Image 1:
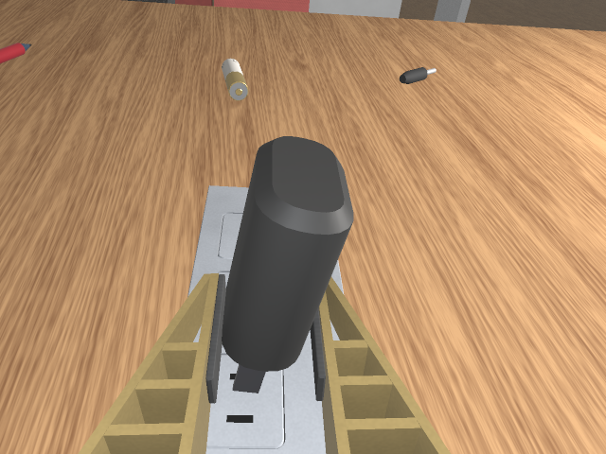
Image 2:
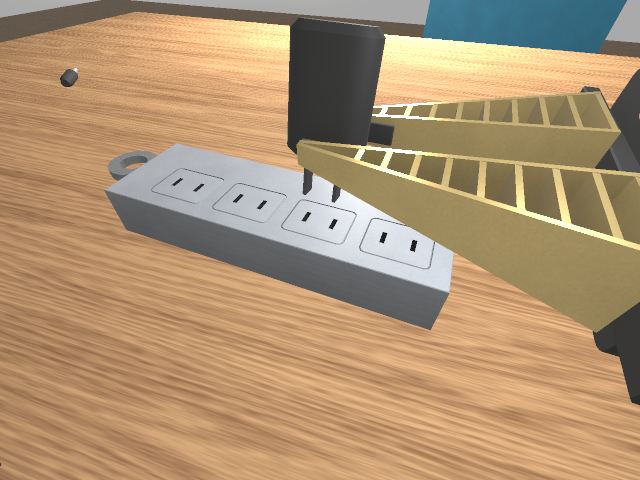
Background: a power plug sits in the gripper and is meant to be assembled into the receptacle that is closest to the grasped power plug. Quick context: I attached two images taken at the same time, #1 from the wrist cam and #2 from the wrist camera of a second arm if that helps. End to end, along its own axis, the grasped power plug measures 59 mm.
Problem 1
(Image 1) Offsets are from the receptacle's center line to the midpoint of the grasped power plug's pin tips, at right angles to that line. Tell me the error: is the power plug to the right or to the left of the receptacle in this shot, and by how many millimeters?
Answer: To the right, 1.1 millimeters
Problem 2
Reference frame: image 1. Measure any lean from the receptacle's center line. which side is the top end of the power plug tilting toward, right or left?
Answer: right
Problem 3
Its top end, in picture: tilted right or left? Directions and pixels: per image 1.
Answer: right
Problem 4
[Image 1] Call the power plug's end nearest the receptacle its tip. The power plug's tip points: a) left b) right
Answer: a
